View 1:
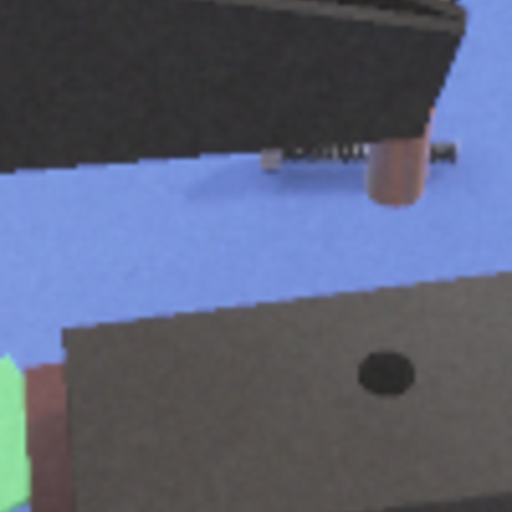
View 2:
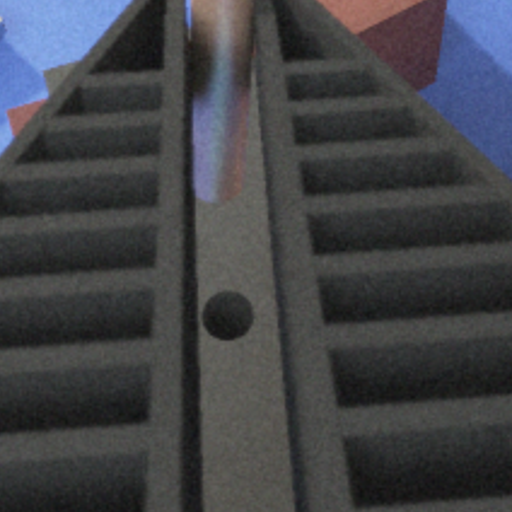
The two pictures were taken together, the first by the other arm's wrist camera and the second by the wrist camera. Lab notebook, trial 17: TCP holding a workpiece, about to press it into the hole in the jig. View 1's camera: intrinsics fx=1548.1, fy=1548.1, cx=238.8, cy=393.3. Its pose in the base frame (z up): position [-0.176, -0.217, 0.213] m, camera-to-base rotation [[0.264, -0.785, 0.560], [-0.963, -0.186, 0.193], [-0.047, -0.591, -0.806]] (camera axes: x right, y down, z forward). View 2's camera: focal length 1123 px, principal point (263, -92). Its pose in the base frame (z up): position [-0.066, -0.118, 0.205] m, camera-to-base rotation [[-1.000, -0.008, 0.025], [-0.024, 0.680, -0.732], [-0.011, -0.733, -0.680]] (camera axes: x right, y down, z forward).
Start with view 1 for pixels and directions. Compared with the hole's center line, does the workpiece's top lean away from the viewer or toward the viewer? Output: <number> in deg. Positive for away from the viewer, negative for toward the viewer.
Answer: -4
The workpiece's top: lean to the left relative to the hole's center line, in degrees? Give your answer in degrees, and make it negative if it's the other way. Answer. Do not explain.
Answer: -2
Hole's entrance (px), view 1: (386, 373)
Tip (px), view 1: (394, 184)
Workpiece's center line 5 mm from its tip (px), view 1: (397, 154)
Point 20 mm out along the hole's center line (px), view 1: (391, 271)
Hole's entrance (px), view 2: (228, 315)
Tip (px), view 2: (216, 179)
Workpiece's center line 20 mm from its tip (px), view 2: (220, 69)
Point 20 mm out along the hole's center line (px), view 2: (223, 240)
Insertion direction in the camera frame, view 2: [0.01, 0.73, 0.68]
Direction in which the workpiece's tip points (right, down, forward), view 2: [-0.05, 0.76, 0.65]
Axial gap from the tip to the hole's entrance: 34.4 mm
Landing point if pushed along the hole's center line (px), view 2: (226, 316)
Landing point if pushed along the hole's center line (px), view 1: (385, 371)
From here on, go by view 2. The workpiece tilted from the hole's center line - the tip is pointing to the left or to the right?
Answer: Left
